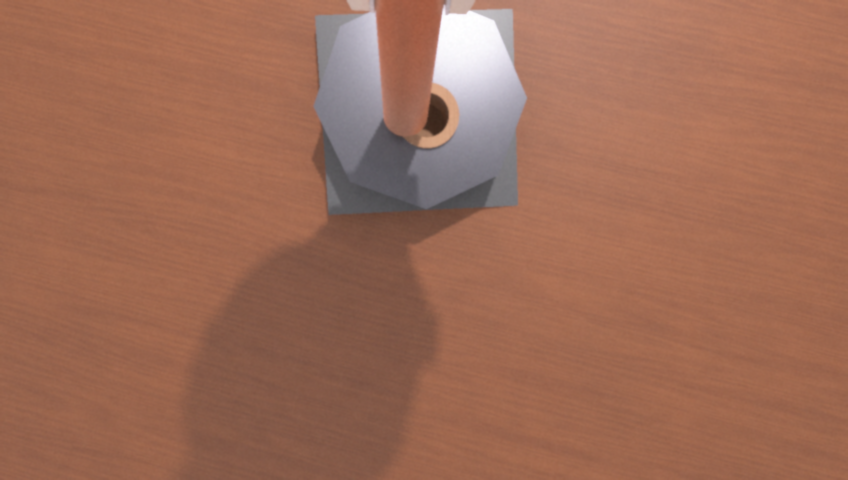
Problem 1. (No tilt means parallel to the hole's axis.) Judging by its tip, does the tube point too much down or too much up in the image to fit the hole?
down

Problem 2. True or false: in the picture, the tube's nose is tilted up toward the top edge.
False

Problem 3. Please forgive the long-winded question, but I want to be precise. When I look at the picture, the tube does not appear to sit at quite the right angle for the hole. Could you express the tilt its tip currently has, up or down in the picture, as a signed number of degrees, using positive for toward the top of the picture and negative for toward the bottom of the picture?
-14.0°

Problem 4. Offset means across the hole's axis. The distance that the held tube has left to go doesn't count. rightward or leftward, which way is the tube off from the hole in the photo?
leftward

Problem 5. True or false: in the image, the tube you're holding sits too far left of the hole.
True

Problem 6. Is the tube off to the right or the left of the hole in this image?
The left

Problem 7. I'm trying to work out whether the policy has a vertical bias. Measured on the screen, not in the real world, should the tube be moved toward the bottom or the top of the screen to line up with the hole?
Top

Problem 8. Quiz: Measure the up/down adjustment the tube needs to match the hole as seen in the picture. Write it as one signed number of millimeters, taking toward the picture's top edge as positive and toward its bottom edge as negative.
+1.4 mm

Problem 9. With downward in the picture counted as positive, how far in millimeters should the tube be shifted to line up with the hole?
-1.4 mm
